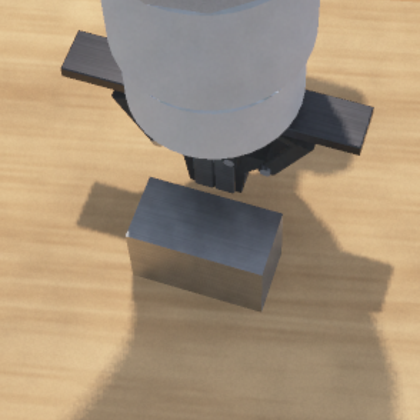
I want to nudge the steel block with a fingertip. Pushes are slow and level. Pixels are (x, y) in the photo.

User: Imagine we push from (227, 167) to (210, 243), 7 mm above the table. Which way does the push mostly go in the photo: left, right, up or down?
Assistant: down

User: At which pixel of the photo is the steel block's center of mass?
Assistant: (206, 245)

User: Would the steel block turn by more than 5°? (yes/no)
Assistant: no
